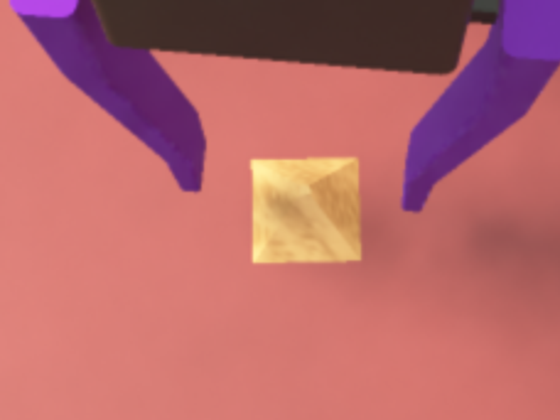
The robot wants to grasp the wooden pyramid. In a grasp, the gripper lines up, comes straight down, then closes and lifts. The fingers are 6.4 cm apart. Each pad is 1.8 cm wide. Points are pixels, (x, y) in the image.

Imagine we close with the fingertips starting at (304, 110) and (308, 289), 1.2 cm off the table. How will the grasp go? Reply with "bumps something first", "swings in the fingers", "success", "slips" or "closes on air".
slips
